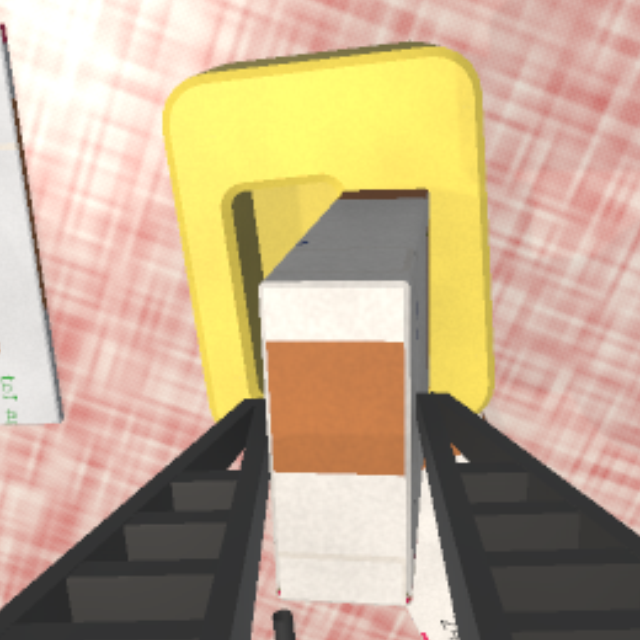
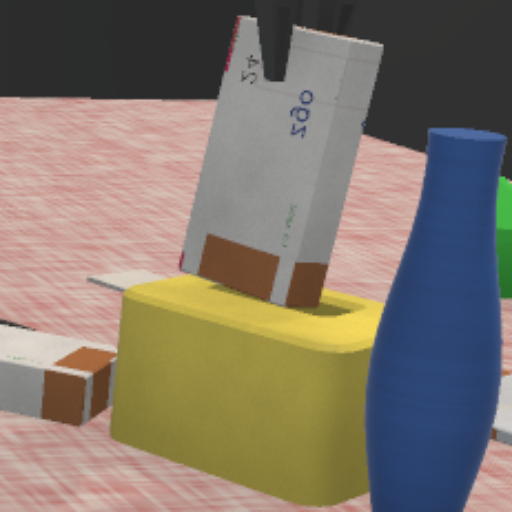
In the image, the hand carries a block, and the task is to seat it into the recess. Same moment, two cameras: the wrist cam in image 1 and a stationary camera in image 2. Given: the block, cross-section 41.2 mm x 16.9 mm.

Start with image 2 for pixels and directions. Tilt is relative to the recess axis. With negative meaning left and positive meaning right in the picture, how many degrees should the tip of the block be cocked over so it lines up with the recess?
7°
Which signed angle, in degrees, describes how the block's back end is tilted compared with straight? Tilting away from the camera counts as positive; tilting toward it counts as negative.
+4°
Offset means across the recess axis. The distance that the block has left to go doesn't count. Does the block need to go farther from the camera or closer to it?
Farther from the camera, by 16 mm.
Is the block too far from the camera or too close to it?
Too close to the camera, by 16 mm.
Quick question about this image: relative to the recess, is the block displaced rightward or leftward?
It's displaced leftward.
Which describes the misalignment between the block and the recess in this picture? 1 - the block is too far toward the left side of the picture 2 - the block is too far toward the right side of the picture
1
